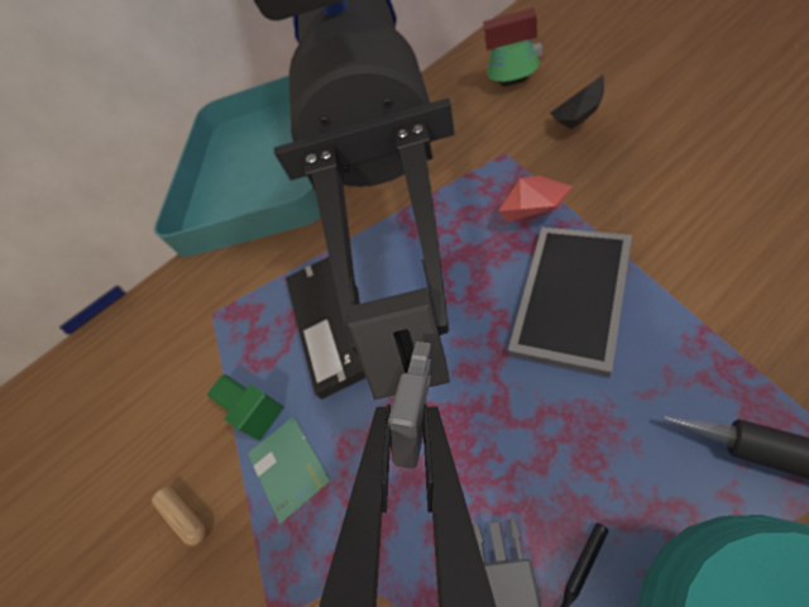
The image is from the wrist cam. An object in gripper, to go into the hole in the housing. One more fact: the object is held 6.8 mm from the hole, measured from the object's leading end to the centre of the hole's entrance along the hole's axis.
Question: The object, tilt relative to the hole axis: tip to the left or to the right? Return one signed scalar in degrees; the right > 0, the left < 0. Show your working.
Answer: Tip at (423, 361)
30 mm back along its center line: (406, 432)
If it were straight, that would be at (427, 412)
The difference has a component of 22.6 px to the left
At about 3.25 px/mm, that's 22.6 / 3.25 = 7.0 mm
Its tail end leans asin(7.0 / 30) = 13° that way, so its tip points to the right
Final answer: 13
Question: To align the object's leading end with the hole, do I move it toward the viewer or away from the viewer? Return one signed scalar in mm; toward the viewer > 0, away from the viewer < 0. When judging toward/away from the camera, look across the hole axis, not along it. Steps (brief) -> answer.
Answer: Tip at (423, 361), hole at (408, 356)
Gap along the axis ≈ 6.8 mm
Pushed straight in, it lands at (422, 351)
Its miss has a component of 3.4 px toward the viewer
Scale that way ≈ 2.29 px/mm
Offset = 3.4 / 2.29 = 1.5 mm
Final answer: -1.5
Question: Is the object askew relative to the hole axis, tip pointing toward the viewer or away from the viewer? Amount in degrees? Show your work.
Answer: If it were straight, the object would be seen about 31° from end-on
It's seen about 49° from end-on
Its tail end leans 49 - 31 = 18° away from the viewer, so its tip points toward the viewer
Final answer: 18° toward
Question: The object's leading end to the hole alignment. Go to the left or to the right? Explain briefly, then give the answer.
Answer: Tip at (423, 361), hole at (408, 356)
Gap along the axis ≈ 6.8 mm
Pushed straight in, it lands at (422, 351)
Its miss has a component of 14.7 px to the right
Scale that way ≈ 2.61 px/mm
Offset = 14.7 / 2.61 = 5.6 mm
Final answer: Left
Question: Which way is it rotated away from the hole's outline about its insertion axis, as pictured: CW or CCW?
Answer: CW
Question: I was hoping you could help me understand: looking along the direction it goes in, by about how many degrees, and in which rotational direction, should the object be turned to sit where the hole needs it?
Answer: 15° counterclockwise
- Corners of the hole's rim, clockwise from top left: (392, 332), (408, 328), (423, 378), (407, 382)
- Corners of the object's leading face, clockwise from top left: (415, 341), (430, 343), (430, 379), (416, 377)
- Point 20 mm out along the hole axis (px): (408, 385)
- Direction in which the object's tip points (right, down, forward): [0.20, -0.63, 0.75]
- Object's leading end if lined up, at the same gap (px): (408, 365)
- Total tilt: 22°
